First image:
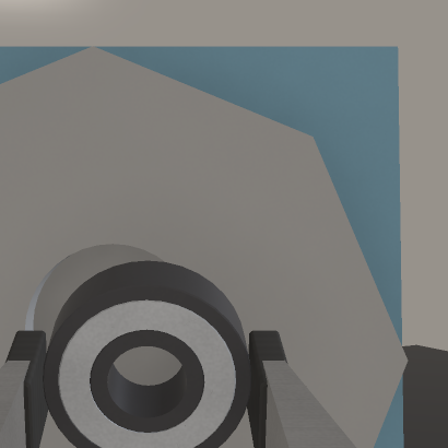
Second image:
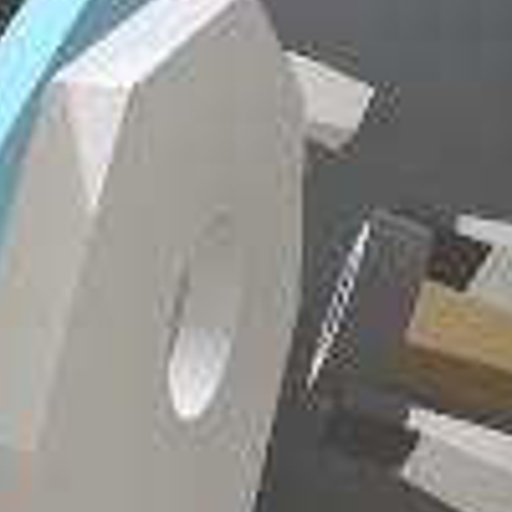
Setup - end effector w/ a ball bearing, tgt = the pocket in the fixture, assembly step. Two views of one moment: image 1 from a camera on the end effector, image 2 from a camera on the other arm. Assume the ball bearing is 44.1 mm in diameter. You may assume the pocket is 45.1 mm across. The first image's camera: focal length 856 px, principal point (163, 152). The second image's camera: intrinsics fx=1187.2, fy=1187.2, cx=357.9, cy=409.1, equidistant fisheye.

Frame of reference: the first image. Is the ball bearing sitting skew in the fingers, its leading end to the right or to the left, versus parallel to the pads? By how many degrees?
0 deg
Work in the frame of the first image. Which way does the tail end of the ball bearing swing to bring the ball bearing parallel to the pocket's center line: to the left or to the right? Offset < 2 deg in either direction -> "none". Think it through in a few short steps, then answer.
Leading end at (148, 352)
10 mm back along its center line: (147, 374)
If it were straight, that would be at (146, 360)
The difference has a component of 0.4 px to the right
At about 4.67 px/mm, that's 0.4 / 4.67 = 0.1 mm
Its tail end leans asin(0.1 / 10) = 1° that way, so its leading end points to the left
Answer: none
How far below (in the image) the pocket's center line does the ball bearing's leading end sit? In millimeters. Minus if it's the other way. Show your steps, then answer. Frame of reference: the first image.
Leading end at (148, 352), pocket at (112, 331)
Gap along the axis ≈ 26.8 mm
Pushed straight in, it lands at (151, 333)
Its miss has a component of 1.8 px toward the bottom of the picture
Scale that way ≈ 3.93 px/mm
Offset = 1.8 / 3.93 = 0.5 mm
Answer: 0.5
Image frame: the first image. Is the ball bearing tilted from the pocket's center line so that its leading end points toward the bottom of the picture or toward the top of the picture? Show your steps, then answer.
Leading end at (148, 352)
10 mm back along its center line: (147, 374)
If it were straight, that would be at (146, 360)
The difference has a component of 14.4 px toward the bottom of the picture
At about 4.73 px/mm, that's 14.4 / 4.73 = 3.0 mm
Its tail end leans asin(3.0 / 10) = 17° that way, so its leading end points toward the top of the picture
Answer: Up
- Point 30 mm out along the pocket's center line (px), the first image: (102, 352)
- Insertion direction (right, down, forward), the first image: [0.01, 0.06, 1.00]
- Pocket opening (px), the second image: (207, 317)
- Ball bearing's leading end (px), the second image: (338, 303)
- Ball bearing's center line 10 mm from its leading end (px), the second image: (381, 318)
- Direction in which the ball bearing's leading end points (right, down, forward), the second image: [-0.94, -0.33, -0.11]
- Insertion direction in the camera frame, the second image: [-0.97, -0.19, 0.17]
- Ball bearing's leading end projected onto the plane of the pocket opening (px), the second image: (221, 282)
